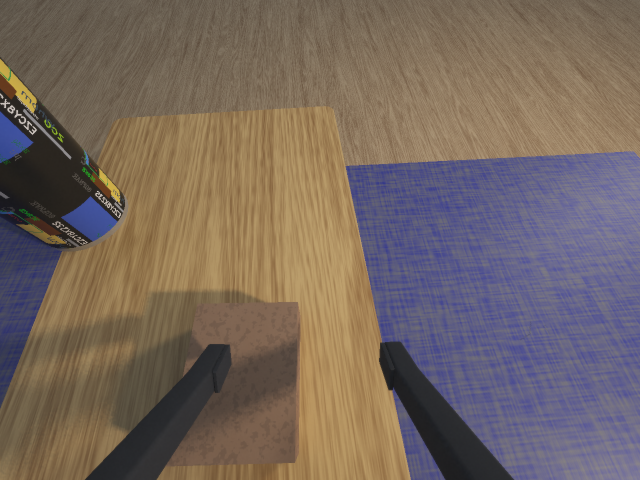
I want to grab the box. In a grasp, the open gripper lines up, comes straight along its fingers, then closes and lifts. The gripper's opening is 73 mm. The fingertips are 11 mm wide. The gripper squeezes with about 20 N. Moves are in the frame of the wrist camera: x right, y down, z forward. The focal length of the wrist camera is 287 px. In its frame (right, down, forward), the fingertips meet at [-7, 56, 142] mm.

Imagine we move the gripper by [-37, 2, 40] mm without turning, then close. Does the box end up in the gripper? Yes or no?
Yes

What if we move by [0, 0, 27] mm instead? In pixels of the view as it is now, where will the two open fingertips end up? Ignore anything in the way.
[245, 335] and [369, 334]

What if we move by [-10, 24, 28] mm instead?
[228, 376] and [352, 374]
